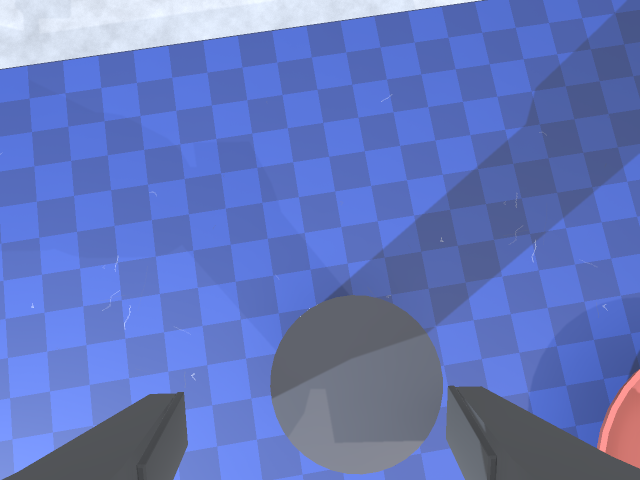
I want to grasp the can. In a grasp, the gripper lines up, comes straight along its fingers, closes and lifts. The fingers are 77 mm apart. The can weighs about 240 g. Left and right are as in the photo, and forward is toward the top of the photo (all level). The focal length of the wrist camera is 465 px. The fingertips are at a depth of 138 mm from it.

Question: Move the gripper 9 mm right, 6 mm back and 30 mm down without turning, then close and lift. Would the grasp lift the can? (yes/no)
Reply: yes

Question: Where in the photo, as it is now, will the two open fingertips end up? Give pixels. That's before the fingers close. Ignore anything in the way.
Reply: [232, 418] and [448, 413]

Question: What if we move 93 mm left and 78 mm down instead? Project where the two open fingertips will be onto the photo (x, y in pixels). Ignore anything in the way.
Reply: [29, 381] and [198, 377]

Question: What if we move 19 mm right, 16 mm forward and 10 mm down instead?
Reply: [256, 357] and [493, 352]

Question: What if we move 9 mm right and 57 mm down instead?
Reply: [244, 388] and [428, 383]

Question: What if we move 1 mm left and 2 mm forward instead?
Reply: [184, 410] and [444, 404]
